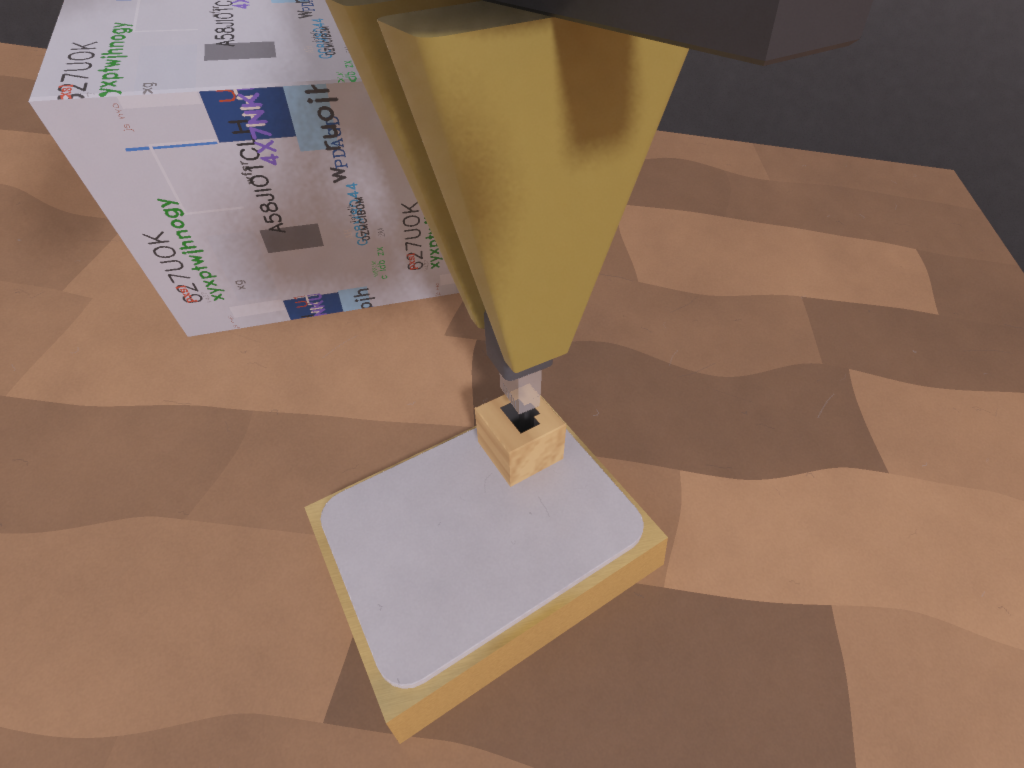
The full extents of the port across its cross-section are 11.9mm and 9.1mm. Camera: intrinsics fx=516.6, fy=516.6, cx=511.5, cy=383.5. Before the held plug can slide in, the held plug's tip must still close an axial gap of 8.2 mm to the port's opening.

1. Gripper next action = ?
Twist the held plug 4 degrees counterclockwise, as seen from its rear end. Then guide it straight in.
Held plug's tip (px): [519, 397]
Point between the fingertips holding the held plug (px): [517, 337]
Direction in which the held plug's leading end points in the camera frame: [0.02, 0.69, 0.72]
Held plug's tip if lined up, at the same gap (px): [519, 397]
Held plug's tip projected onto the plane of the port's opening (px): [519, 415]
